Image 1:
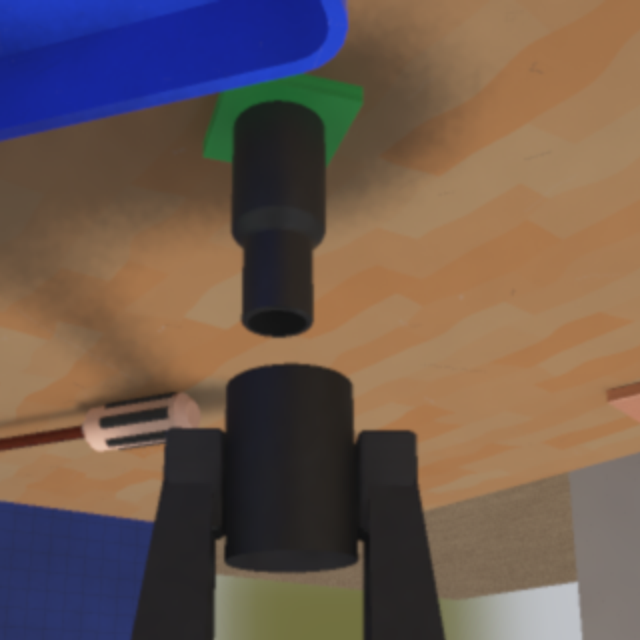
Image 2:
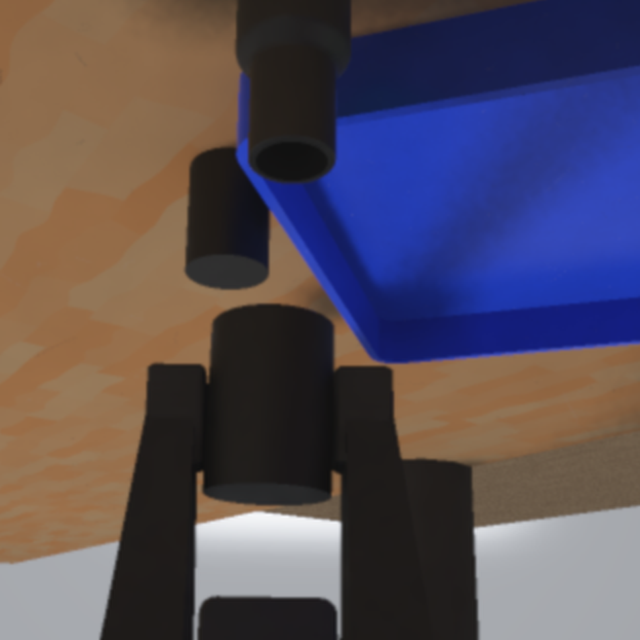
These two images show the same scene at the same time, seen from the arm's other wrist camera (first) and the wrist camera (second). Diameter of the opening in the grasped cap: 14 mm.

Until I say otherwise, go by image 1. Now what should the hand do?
Shift the grasped cap 2 mm to the left and 17 mm further from the camera. Then push it straight on.
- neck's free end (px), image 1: (277, 323)
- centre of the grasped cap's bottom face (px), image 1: (289, 387)
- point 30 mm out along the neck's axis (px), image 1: (275, 493)
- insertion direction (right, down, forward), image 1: [0.00, -0.97, 0.26]
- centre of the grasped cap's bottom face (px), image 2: (273, 326)
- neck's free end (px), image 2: (291, 162)
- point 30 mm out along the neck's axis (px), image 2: (288, 366)
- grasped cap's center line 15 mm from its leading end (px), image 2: (269, 421)
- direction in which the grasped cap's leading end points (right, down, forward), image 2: [0.03, -0.96, 0.26]
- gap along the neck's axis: 18 mm
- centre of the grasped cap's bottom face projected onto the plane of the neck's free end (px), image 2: (275, 219)
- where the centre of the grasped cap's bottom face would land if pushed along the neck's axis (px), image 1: (290, 276)
